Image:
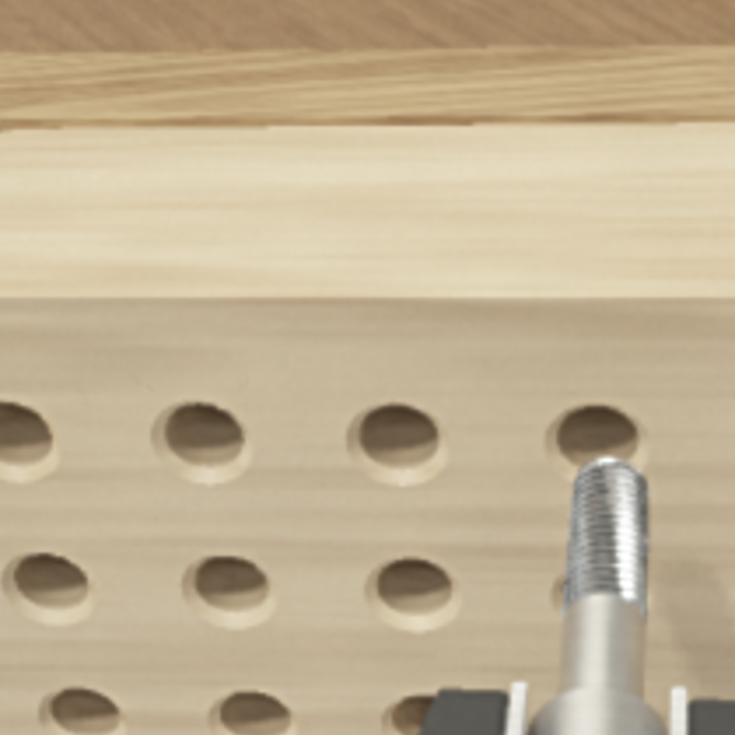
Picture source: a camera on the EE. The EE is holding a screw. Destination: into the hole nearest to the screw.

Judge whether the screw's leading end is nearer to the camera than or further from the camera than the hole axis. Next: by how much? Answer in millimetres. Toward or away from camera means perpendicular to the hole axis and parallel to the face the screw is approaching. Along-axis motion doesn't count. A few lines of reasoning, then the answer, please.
Tip at (610, 486), hole at (597, 445)
Gap along the axis ≈ 12.7 mm
Pushed straight in, it lands at (615, 413)
Its miss has a component of 33.9 px nearer to the camera
Scale that way ≈ 7.57 px/mm
Offset = 33.9 / 7.57 = 4.5 mm
So: 4.5 mm nearer
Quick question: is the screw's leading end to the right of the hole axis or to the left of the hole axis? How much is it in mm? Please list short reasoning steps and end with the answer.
Tip at (610, 486), hole at (597, 445)
Gap along the axis ≈ 12.7 mm
Pushed straight in, it lands at (615, 413)
Its miss has a component of 15.8 px to the right
Scale that way ≈ 9.39 px/mm
Offset = 15.8 / 9.39 = 1.7 mm
So: 1.7 mm right
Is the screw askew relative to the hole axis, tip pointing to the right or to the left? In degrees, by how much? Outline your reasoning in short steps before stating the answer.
Tip at (610, 486)
30 mm back along its center line: (600, 696)
If it were straight, that would be at (599, 693)
The difference has a component of 1.4 px to the right
At about 11.27 px/mm, that's 1.4 / 11.27 = 0.1 mm
Its back end leans asin(0.1 / 30) = 0° that way
So: 0°
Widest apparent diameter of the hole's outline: 83 px
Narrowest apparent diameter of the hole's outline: 66 px
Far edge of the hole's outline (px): (595, 478)
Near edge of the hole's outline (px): (599, 412)
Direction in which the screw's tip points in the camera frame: [0.08, -0.64, 0.76]
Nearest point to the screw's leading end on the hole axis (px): (592, 519)
